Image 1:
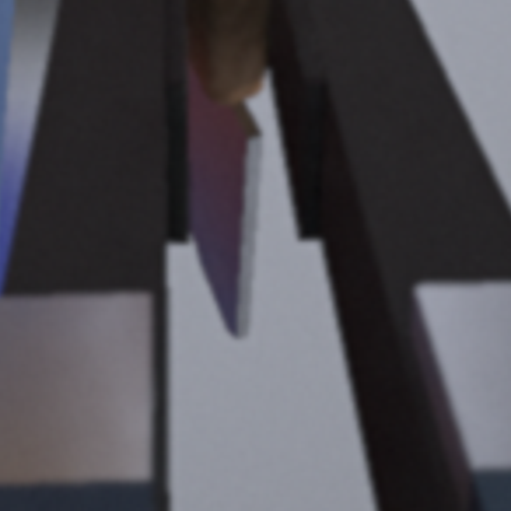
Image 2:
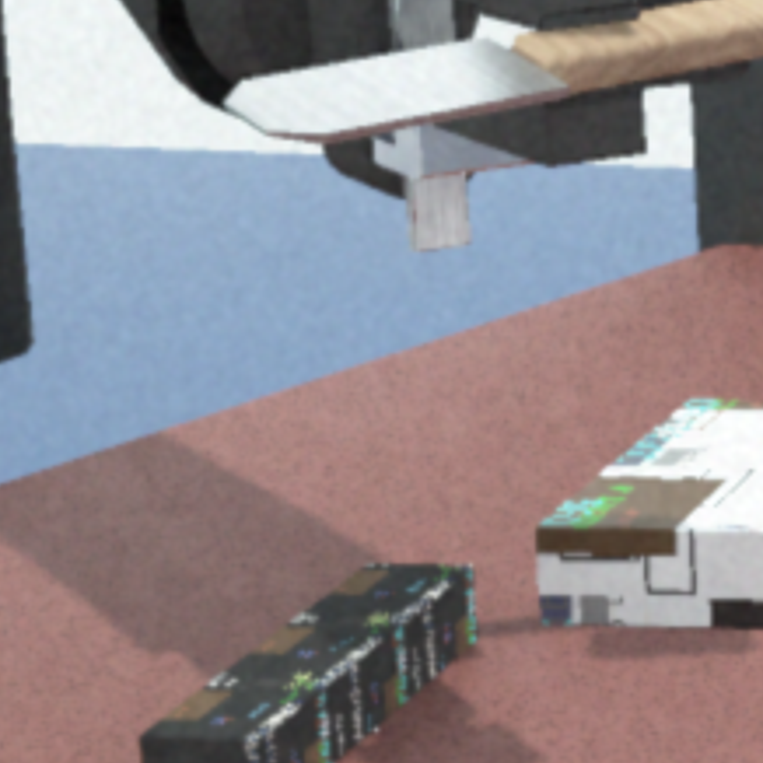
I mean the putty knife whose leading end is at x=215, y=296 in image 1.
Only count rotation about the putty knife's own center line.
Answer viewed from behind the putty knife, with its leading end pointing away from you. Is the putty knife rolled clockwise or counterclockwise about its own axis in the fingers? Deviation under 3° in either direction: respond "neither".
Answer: counterclockwise

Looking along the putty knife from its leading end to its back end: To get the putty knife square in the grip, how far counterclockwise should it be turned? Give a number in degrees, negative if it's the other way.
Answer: 19

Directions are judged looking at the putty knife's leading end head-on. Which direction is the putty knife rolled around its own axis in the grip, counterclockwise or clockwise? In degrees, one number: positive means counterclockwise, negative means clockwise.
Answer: -19

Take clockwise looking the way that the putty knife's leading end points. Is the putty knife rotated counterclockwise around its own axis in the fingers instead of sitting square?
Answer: yes

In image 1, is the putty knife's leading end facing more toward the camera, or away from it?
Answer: away
